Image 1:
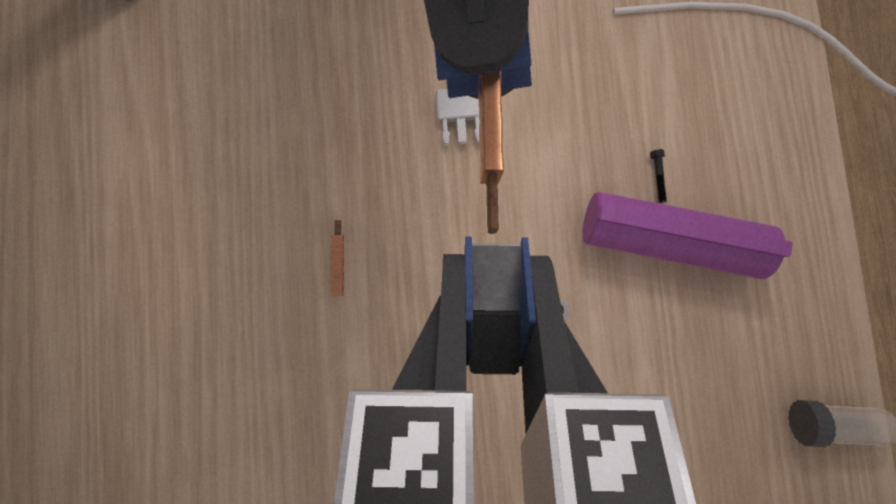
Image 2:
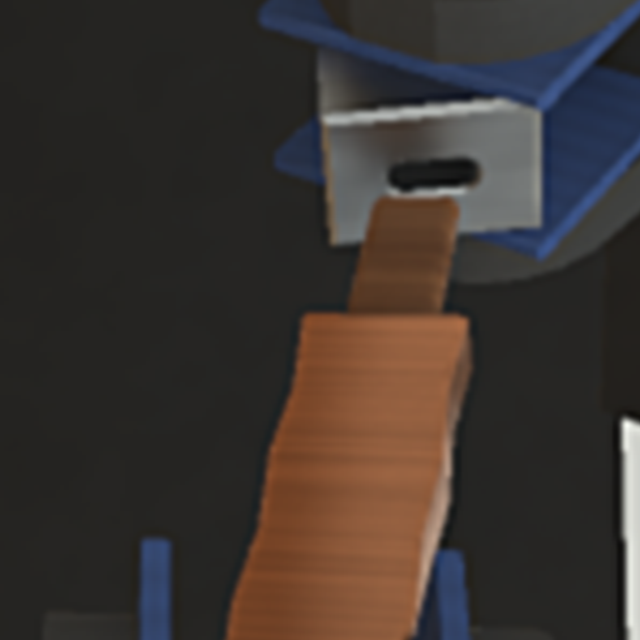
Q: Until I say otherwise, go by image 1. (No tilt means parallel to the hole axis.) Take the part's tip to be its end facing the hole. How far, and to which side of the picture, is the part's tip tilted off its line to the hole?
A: 2.3° to the right
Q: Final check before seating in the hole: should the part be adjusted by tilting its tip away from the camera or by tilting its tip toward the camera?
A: It should be adjusted by tilting its tip 10.8° away from the camera.
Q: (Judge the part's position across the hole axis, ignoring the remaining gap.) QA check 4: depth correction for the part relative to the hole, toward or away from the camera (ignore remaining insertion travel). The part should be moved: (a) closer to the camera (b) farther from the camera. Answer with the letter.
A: a
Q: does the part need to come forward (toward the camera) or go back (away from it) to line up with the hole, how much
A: forward, 1.1 mm
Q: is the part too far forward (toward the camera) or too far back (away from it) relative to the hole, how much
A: too far back, 1.1 mm
